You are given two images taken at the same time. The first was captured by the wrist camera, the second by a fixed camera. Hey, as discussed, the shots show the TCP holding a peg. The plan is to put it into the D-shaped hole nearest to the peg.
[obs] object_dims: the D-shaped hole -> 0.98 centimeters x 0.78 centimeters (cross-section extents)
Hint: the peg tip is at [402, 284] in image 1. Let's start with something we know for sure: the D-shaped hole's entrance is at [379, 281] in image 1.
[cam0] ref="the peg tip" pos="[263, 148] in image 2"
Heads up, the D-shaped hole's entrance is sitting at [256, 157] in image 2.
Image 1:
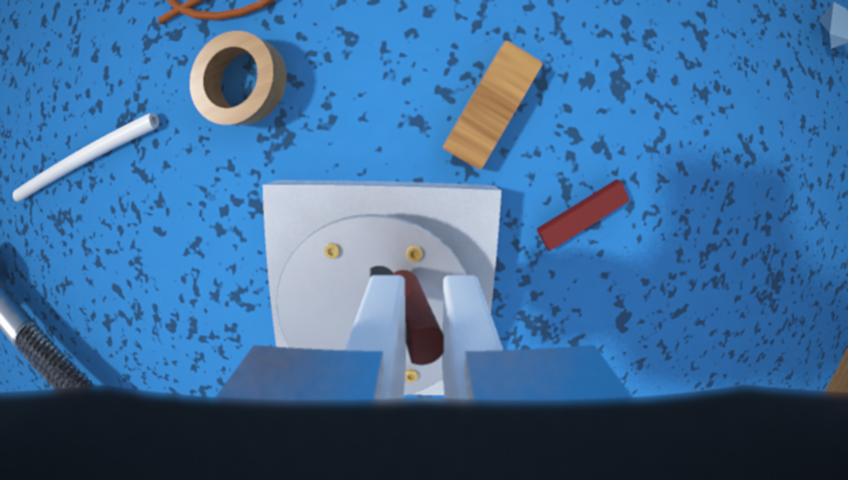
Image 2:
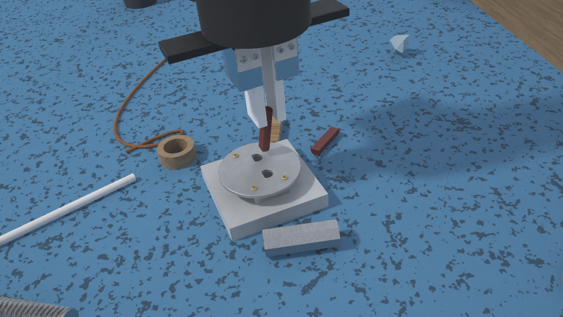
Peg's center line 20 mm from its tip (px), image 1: [412, 314]
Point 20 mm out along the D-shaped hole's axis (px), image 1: [371, 309]
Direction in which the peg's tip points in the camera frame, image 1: [-0.17, -0.25, 0.95]
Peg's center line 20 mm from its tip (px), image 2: [265, 126]
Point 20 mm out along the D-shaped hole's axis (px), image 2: [253, 137]
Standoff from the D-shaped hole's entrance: 5.4 mm
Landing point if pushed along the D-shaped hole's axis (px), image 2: [264, 153]
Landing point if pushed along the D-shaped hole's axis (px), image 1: [403, 278]

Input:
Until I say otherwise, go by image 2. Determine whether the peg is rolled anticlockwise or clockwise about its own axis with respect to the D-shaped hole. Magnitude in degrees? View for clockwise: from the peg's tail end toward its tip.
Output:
2° anticlockwise

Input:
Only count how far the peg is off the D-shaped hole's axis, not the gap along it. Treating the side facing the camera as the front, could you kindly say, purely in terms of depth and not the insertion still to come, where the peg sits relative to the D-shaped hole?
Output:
Behind it

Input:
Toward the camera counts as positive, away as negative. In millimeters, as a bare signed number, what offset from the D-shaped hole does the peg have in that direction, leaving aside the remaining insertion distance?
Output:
-3.2

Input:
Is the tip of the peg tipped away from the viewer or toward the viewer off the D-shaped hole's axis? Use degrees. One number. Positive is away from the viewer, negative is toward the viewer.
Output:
-3

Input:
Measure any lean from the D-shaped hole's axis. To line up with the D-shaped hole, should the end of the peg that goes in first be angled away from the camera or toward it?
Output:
away

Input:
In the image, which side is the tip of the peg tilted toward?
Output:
Left

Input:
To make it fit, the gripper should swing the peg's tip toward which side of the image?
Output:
Right

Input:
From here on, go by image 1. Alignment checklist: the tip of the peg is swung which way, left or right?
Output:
left

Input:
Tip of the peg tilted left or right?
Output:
Left
